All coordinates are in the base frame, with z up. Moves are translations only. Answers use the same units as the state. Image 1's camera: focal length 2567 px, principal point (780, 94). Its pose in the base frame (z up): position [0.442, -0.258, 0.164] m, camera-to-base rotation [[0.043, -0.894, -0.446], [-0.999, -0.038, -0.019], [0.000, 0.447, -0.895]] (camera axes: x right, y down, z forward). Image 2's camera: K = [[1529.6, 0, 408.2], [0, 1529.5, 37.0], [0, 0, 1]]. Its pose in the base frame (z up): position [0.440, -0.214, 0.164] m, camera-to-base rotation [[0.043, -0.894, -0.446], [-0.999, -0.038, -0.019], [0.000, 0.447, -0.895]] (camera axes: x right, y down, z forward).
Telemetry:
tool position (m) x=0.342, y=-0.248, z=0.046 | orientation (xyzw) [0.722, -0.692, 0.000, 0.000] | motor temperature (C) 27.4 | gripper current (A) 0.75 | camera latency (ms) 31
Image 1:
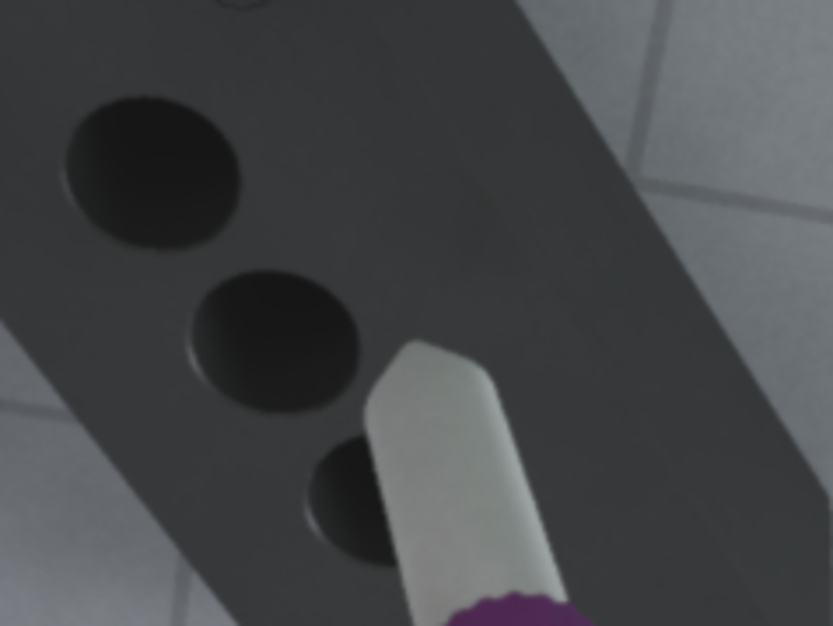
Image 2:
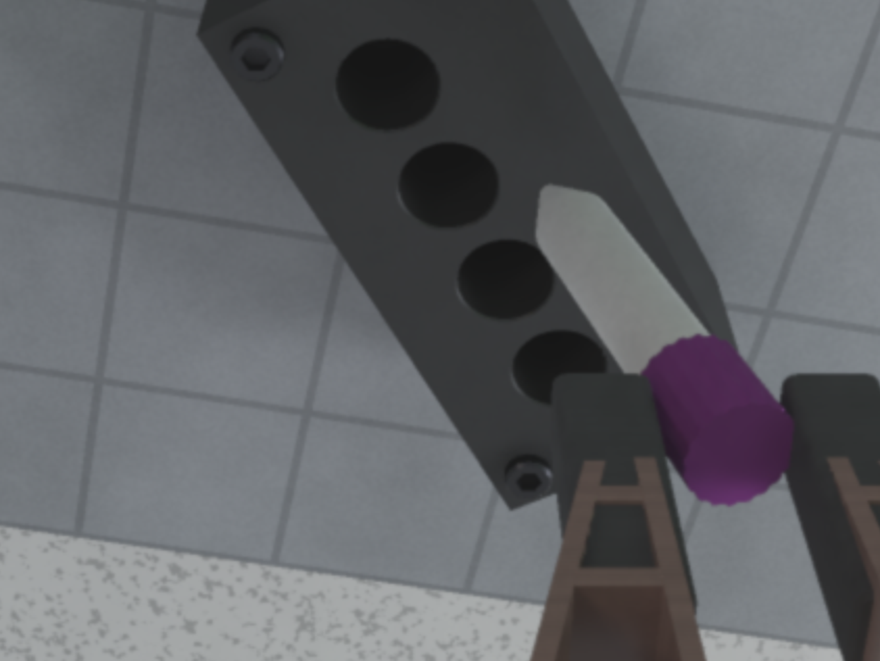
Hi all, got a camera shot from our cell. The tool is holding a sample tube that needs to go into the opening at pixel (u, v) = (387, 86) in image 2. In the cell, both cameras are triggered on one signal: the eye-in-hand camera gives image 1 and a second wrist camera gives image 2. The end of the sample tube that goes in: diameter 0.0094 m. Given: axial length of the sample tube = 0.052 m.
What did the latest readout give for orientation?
[0.722, -0.692, 0.000, 0.000]
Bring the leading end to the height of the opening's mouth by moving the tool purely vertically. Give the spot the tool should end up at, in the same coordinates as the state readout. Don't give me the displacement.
x=0.342, y=-0.248, z=0.038
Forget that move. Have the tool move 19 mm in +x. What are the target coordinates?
x=0.361, y=-0.248, z=0.046
